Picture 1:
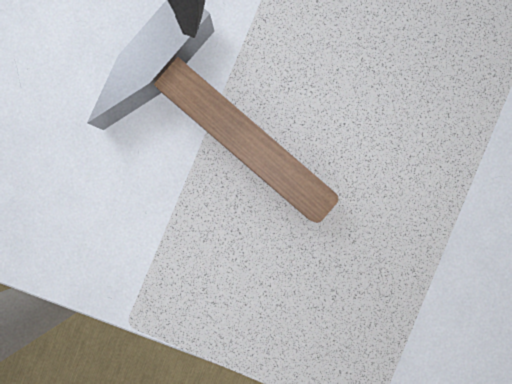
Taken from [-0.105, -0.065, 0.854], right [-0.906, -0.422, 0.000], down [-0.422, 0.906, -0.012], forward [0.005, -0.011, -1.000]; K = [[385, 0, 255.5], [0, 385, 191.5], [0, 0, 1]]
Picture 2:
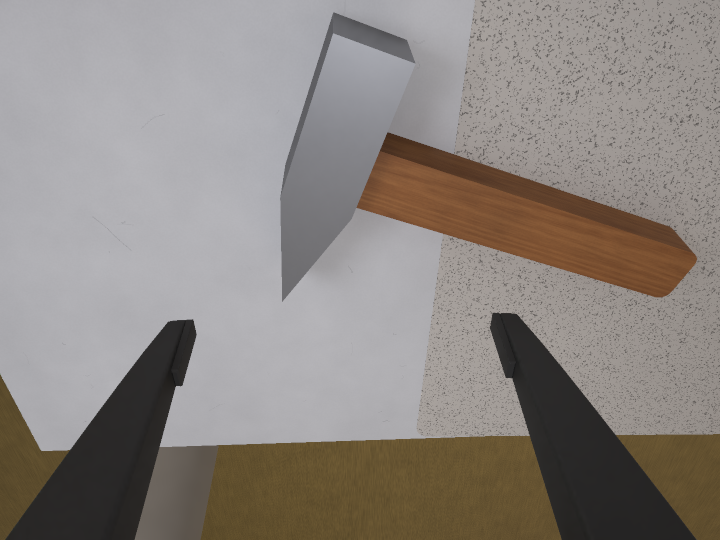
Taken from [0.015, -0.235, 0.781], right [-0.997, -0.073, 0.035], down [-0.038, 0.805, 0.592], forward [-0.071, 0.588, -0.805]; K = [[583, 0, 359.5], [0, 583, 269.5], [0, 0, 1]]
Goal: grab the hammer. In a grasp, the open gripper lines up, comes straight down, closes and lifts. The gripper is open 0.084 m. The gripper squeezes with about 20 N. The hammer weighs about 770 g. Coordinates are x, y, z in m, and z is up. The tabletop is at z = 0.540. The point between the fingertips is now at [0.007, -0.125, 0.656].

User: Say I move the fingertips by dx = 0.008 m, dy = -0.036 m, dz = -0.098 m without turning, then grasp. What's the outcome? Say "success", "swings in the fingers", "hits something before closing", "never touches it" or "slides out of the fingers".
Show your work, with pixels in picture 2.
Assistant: Open fingertips: [215, 83] and [434, 81]
Their height above the table: 0.019 m
Way in: clear.
The fingers overlap it by 0.012 m from their tips.
Width at the pads: 0.032 m
Once gripped, the pads press on it about 10° from head-on.
Weight: about 770 g
Center of mass: [349, 157], 0.033 m horizontally from the middle of where it's gripped
That's more twist than the pads can resist.
Answer: swings in the fingers

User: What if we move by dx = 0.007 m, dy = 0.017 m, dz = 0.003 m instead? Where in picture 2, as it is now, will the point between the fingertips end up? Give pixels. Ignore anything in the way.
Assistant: [316, 372]

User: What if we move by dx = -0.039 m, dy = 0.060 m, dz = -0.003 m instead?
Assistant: [443, 446]

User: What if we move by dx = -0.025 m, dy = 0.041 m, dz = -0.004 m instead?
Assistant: [412, 408]

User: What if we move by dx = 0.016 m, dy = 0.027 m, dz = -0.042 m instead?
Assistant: [295, 300]
